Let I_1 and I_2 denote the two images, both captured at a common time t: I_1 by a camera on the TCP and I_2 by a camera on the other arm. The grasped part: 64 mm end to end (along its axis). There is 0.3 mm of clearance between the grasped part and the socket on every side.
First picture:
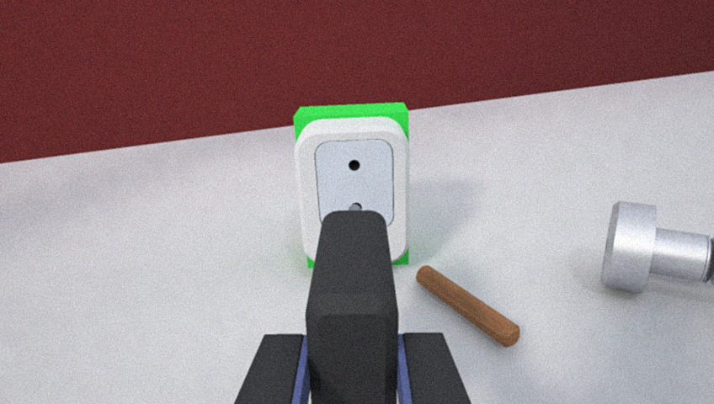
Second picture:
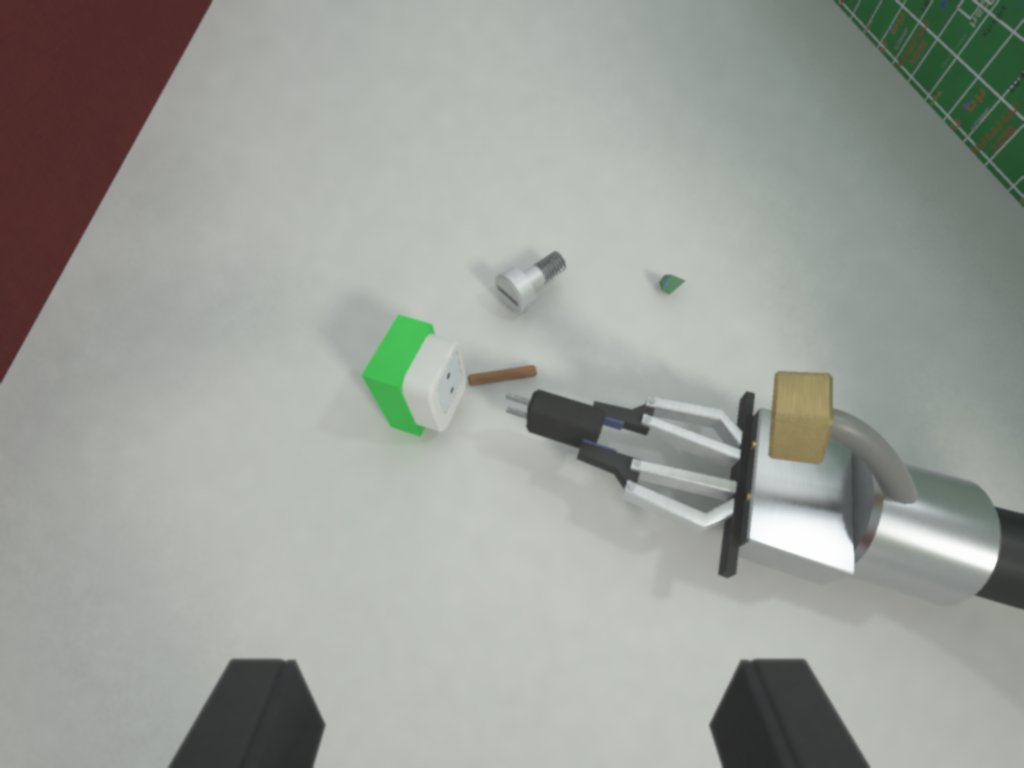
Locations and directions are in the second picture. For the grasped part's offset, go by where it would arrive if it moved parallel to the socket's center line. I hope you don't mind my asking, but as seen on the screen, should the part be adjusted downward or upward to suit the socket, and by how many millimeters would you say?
Upward, 1 mm

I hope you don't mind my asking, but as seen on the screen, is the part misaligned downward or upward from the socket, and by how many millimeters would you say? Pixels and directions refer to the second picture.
Downward, 1 mm

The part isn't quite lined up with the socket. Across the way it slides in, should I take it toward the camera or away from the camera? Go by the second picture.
toward

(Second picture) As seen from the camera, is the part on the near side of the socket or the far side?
far
